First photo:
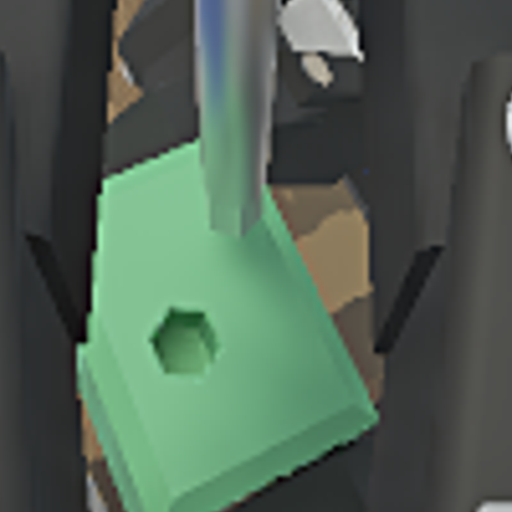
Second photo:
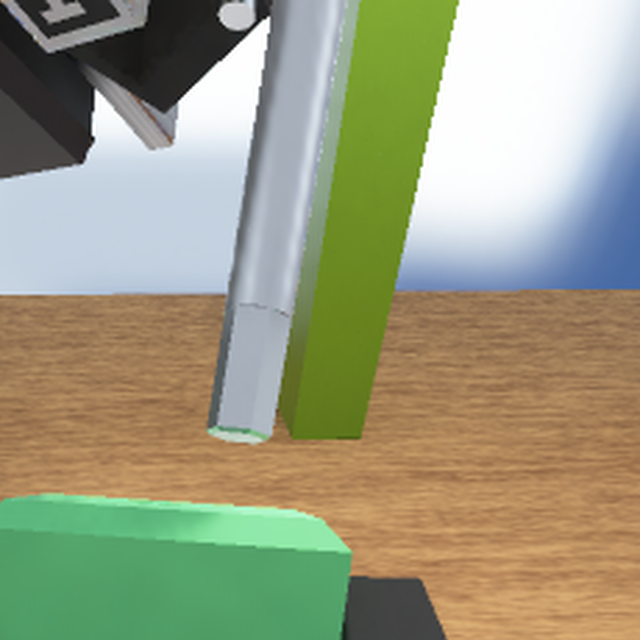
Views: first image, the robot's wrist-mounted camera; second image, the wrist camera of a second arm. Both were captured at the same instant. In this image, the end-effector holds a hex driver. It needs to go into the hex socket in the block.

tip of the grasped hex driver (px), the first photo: (233, 210)
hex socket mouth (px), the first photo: (185, 342)
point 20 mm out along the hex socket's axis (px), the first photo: (211, 295)
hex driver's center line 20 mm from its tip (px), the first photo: (234, 137)
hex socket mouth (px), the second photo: (147, 502)
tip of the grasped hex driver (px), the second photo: (237, 437)
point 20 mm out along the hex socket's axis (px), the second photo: (160, 286)
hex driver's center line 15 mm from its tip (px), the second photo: (267, 255)
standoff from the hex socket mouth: 6 mm
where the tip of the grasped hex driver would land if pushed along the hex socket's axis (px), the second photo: (230, 511)
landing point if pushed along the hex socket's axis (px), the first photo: (224, 228)

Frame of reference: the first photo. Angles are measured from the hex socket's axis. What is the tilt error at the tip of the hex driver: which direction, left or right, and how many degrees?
Right, 7.7°

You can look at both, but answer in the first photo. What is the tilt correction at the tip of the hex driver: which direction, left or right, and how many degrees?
Left, 7.7°

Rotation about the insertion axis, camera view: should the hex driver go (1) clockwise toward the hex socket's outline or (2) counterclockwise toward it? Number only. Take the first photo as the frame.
2

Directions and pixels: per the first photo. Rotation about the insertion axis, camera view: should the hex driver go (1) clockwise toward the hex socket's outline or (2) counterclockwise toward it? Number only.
2

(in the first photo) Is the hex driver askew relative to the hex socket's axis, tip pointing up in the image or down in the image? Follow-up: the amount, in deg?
1.3 deg down

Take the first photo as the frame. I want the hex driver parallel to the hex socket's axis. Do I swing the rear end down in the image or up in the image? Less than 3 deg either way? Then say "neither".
neither

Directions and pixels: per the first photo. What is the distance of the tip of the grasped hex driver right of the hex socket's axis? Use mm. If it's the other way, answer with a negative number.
4

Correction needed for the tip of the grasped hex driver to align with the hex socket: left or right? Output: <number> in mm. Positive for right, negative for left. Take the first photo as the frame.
-4

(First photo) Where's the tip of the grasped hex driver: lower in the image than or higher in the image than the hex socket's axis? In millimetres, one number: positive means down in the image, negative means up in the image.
-11

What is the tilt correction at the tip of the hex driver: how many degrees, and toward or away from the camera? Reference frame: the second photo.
6.3° away from the camera

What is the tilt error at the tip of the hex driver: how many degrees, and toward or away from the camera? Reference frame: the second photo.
6.3° toward the camera

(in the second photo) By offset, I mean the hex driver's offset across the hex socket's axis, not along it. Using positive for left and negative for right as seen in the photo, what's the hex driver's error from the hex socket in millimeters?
-8 mm

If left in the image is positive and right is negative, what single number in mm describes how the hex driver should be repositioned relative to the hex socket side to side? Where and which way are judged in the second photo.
+8 mm

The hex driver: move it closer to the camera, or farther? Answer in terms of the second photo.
Farther

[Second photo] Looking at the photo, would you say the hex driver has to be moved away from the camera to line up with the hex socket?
Yes
